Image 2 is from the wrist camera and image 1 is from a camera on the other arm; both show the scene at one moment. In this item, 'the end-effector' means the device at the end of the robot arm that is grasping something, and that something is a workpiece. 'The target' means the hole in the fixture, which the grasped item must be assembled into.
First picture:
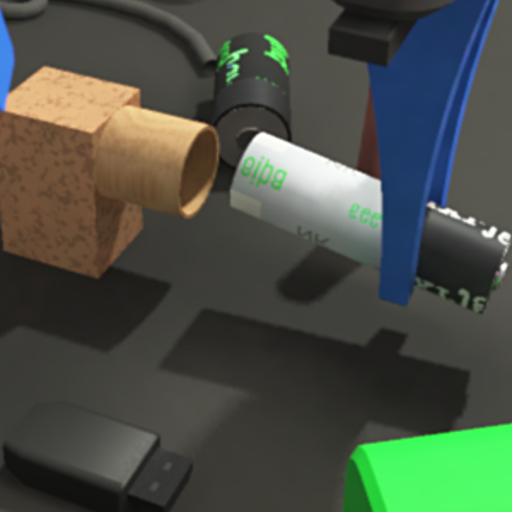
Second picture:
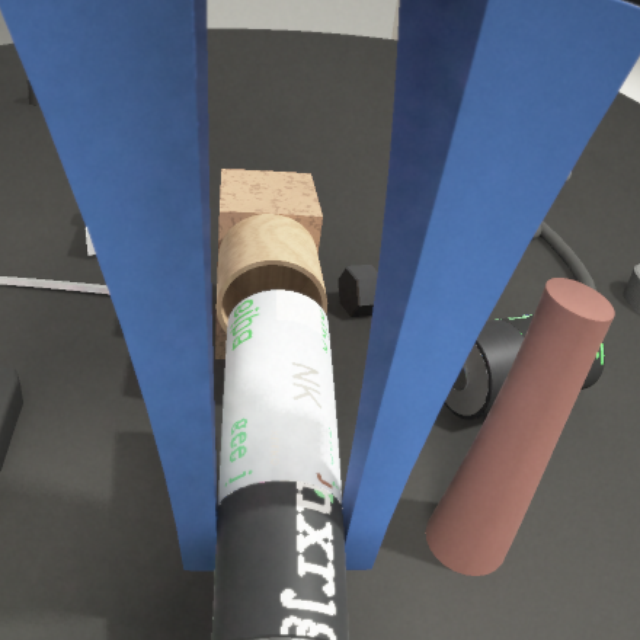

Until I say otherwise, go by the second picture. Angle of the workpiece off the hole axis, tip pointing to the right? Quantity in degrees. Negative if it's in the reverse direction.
3

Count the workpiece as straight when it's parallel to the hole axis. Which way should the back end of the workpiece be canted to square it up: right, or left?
It should be canted right.

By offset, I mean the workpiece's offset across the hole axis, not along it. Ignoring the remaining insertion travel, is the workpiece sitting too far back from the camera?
No.

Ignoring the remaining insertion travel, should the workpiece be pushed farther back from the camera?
Yes.

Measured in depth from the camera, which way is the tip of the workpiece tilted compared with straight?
Toward the camera
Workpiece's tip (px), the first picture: [247, 169]
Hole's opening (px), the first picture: [198, 171]
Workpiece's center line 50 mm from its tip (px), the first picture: [423, 243]
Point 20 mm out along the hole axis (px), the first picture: [267, 189]
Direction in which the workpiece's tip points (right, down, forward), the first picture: [-0.91, -0.34, 0.25]
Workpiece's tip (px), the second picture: [277, 326]
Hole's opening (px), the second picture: [272, 308]
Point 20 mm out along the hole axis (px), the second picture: [276, 360]
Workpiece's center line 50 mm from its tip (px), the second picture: [280, 541]
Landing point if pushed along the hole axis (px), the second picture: [274, 292]
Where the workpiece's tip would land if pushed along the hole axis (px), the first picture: [199, 157]

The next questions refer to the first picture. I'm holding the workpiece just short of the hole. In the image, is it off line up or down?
up

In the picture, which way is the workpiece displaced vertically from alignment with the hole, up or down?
Up

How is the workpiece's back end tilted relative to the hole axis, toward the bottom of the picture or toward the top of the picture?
Down

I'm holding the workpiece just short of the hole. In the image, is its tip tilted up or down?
Up
